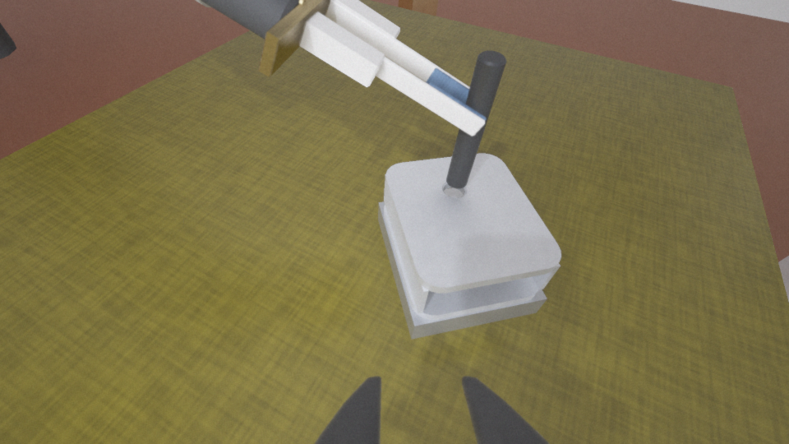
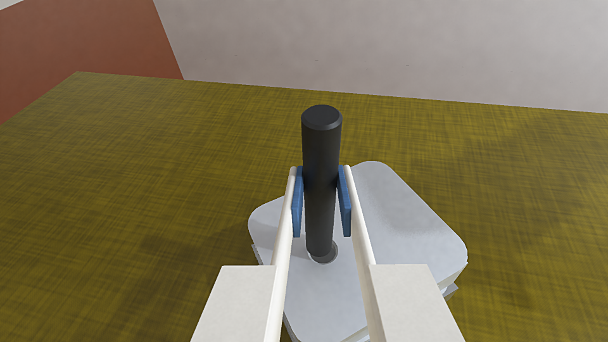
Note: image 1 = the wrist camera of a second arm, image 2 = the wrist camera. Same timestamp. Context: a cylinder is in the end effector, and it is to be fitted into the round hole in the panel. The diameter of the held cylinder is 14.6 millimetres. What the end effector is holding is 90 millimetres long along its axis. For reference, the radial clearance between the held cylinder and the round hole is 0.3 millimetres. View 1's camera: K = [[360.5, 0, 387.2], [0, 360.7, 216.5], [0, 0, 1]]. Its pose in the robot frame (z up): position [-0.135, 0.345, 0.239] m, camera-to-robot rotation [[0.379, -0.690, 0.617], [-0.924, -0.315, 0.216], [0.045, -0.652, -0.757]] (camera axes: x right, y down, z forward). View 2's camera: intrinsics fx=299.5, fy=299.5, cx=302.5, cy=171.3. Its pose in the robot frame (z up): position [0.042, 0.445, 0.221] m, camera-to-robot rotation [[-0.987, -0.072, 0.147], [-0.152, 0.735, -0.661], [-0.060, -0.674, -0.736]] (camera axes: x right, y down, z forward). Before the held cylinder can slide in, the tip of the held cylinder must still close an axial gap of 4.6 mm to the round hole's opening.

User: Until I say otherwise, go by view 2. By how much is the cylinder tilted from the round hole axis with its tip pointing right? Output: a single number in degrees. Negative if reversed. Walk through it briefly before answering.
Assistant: Tip at (318, 246)
50 mm back along its center line: (320, 188)
If it were straight, that would be at (316, 190)
The difference has a component of 3.7 px right
At about 2.26 px/mm, that's 3.7 / 2.26 = 1.6 mm
Its rear end leans asin(1.6 / 50) = 2° that way, so its tip points left
=> -2
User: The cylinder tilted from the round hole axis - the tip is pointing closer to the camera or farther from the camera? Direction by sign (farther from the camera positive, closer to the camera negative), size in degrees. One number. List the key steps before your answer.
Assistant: Tip at (318, 246)
50 mm back along its center line: (320, 188)
If it were straight, that would be at (316, 190)
The difference has a component of 1.6 px farther from the camera
At about 1.76 px/mm, that's 1.6 / 1.76 = 0.9 mm
Its rear end leans asin(0.9 / 50) = 1° that way, so its tip points closer to the camera
=> -1
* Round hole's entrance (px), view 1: (454, 188)
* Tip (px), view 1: (456, 182)
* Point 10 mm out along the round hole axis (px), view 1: (457, 178)
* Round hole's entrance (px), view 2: (322, 250)
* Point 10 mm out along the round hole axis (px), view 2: (322, 241)
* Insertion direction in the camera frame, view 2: [0.06, 0.67, 0.74]
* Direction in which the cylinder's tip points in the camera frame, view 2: [0.03, 0.69, 0.72]
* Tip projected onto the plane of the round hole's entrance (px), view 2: (319, 250)
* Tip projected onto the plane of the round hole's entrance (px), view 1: (455, 186)
